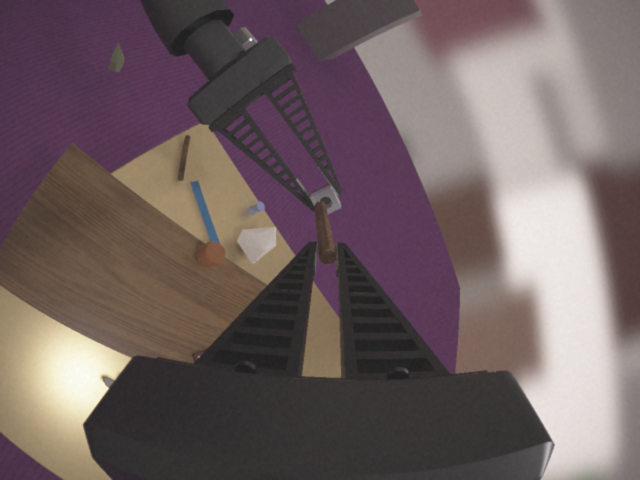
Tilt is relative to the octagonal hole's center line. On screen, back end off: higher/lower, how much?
Lower, 6°
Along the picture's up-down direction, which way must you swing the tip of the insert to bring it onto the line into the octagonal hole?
Downward
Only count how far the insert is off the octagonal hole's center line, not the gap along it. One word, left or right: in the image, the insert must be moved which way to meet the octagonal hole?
right
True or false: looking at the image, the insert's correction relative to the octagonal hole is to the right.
True
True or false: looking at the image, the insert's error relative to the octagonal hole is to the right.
False
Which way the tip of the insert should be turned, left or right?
It should be turned to the right.
